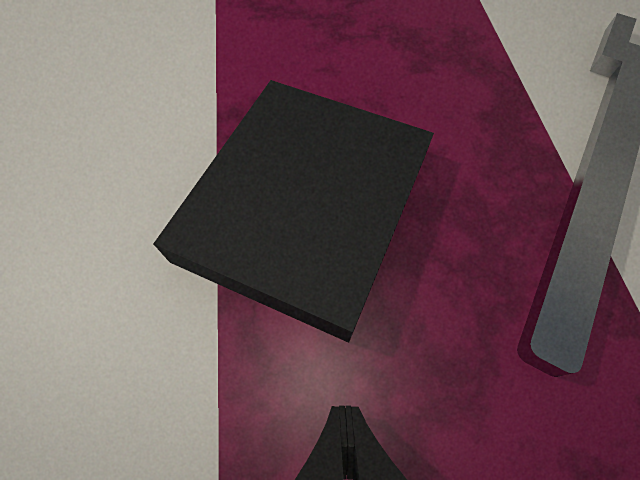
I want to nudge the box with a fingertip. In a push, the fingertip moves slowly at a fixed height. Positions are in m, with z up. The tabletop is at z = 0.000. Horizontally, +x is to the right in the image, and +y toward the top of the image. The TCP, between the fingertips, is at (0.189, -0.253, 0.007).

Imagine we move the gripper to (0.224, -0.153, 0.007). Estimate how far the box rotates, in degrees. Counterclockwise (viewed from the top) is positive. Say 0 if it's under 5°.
0

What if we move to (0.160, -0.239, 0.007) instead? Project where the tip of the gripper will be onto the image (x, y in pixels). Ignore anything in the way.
(277, 384)

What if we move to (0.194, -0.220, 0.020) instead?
(355, 334)
